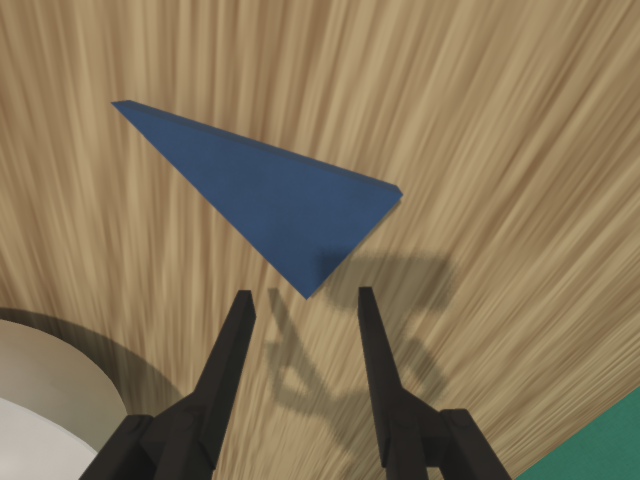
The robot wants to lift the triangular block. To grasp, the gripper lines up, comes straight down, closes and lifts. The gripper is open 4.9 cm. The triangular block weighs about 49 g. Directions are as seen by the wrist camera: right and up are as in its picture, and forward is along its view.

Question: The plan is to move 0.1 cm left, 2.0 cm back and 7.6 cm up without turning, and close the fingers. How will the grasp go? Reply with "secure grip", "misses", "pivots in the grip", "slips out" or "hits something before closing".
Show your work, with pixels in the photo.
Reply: Open fingertips: [238, 124] and [361, 120]
Their height above the table: 0.9 cm
Way in: a finger hits the triangular block at [227, 149].
Answer: hits something before closing

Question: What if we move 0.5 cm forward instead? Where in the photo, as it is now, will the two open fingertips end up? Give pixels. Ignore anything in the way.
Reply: [256, 302] and [356, 299]

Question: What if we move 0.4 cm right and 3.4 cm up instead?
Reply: [261, 232] and [365, 229]

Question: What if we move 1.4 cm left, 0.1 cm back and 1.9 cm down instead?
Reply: [222, 344] and [327, 342]

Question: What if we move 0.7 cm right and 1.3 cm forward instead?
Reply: [272, 298] and [367, 296]
